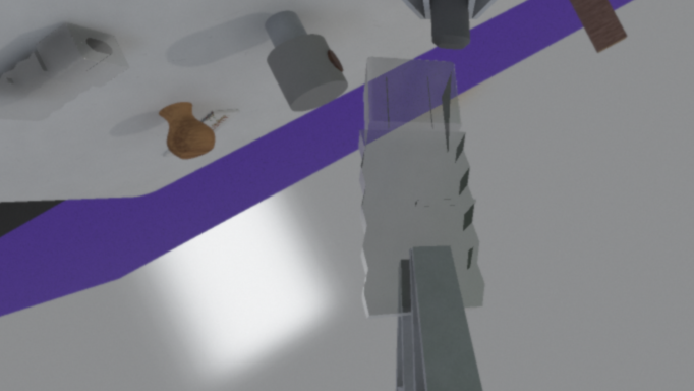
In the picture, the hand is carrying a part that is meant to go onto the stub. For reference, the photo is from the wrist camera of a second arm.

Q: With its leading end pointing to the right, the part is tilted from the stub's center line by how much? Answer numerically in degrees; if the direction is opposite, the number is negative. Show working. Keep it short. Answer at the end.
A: Leading end at (407, 79)
30 mm back along its center line: (414, 182)
If it were straight, that would be at (410, 188)
The difference has a component of 6.0 px to the right
At about 3.97 px/mm, that's 6.0 / 3.97 = 1.5 mm
Its back end leans asin(1.5 / 30) = 3° that way, so its leading end points to the left
Final answer: -3
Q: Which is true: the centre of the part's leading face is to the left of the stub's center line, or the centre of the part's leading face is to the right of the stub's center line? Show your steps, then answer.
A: Leading end at (407, 79), stub at (451, 46)
Gap along the axis ≈ 10.2 mm
Pushed straight on, it lands at (406, 44)
Its miss has a component of 45.1 px to the left
Scale that way ≈ 3.6 px/mm
Offset = 45.1 / 3.6 = 12.5 mm
Final answer: left
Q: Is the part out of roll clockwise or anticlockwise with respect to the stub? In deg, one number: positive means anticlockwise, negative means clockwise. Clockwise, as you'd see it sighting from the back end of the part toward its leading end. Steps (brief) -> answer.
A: Across its leading end, its midline runs from (365, 77) to (447, 81)
Matched to the stub, that would run from (365, 77) to (447, 81)
So it's rolled about 0°
Final answer: 0
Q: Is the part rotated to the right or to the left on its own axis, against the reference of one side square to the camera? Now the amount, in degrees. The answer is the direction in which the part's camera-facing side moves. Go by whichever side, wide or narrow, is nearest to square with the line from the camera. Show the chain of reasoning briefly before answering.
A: Across its leading end, its midline runs from (365, 77) to (447, 81)
Square to the camera, that would run from (365, 81) to (448, 76)
So it's rolled about 11° to the right
Final answer: 11° right
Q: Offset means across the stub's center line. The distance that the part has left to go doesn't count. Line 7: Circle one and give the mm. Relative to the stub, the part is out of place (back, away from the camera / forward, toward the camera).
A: Forward, toward the camera, 2.0 mm
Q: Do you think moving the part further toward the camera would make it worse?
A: Yes
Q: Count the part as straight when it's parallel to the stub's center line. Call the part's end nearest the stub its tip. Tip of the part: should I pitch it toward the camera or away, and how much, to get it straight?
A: Toward, 12°
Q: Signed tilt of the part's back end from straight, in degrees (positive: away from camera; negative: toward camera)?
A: -12°
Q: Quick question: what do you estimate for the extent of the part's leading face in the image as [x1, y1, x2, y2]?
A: [363, 55, 455, 98]
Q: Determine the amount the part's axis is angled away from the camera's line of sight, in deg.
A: 55
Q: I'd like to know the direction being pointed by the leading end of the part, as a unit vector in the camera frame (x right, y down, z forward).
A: [-0.09, -0.92, 0.37]
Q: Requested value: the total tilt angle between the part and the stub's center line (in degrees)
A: 13
